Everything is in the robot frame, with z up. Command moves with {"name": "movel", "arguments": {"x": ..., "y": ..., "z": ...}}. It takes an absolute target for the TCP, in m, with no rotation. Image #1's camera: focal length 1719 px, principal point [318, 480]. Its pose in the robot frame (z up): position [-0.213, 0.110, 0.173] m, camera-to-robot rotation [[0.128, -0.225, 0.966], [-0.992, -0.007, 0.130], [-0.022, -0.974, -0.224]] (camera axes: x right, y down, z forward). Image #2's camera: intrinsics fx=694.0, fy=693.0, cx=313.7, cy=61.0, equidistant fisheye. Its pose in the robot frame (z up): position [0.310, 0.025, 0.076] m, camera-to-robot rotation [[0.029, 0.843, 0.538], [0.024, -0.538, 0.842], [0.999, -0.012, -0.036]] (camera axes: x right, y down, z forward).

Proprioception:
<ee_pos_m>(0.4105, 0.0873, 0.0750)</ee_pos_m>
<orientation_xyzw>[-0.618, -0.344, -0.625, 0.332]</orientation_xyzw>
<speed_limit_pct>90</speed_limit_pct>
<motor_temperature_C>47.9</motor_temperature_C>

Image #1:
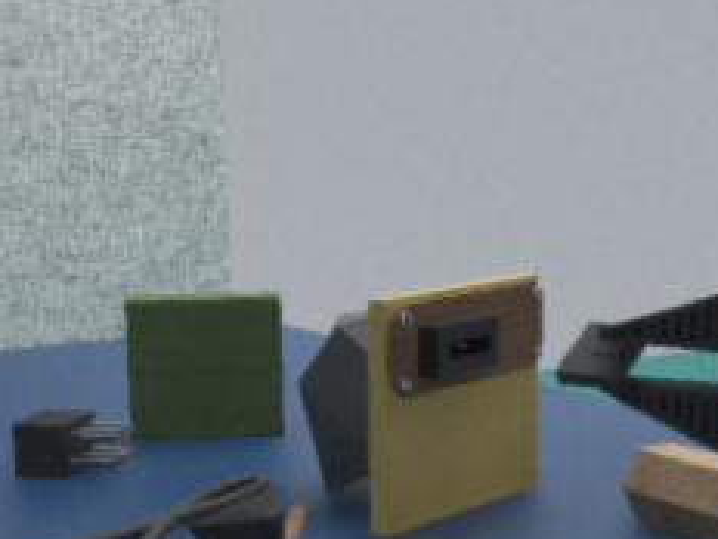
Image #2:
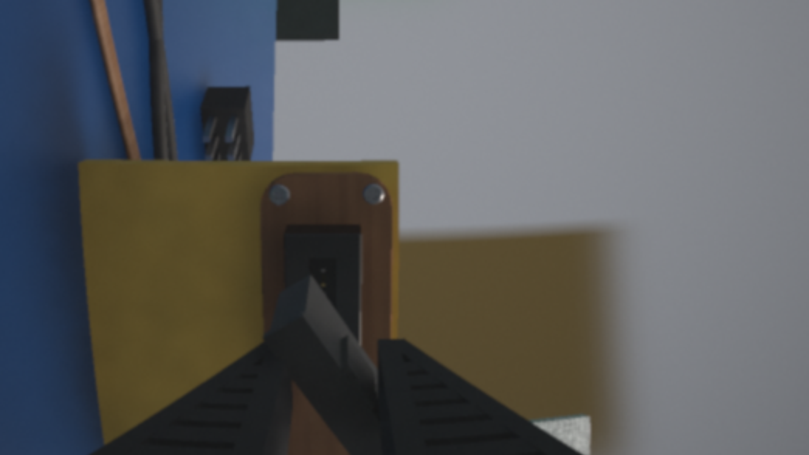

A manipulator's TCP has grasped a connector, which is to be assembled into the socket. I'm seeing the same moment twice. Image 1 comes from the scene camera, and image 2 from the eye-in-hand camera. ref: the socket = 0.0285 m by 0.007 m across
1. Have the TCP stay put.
{"name": "movel", "arguments": {"x": 0.4105, "y": 0.0873, "z": 0.0750}}
